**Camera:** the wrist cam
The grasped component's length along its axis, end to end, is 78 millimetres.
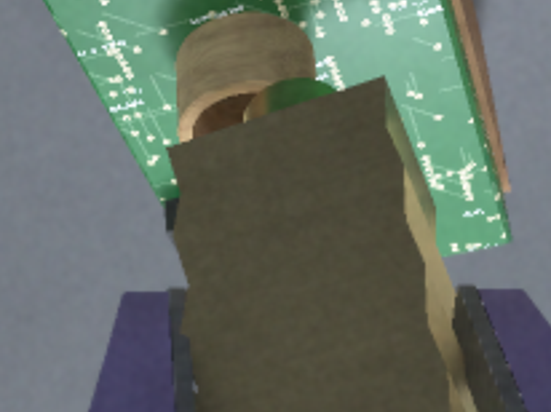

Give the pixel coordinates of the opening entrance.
(249, 131)

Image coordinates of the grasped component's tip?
(294, 115)

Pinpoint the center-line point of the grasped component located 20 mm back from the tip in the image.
(312, 226)

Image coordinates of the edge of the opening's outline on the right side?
(307, 126)

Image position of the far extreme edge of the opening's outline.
(253, 168)

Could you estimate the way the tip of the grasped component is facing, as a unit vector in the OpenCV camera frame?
[-0.03, -0.78, 0.63]

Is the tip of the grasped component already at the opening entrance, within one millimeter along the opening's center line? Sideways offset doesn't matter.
yes

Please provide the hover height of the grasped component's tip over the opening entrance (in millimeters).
1.0

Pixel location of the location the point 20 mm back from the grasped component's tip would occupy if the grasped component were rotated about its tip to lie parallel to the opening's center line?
(305, 236)

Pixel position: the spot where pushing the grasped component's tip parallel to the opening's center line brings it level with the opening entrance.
(294, 109)

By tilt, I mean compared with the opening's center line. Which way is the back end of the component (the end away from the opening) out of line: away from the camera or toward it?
Toward it

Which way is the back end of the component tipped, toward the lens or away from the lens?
Toward the lens

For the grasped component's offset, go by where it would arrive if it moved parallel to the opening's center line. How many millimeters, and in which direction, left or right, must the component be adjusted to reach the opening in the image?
6.1 mm, left

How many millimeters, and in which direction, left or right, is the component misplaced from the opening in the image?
6.1 mm, right

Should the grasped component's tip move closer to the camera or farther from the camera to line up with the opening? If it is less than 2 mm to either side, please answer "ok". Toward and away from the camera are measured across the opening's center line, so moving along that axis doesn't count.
farther

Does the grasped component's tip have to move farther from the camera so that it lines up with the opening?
yes

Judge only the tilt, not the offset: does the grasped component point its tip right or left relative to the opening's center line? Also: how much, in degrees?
2 deg left

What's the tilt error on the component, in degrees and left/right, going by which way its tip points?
2° left
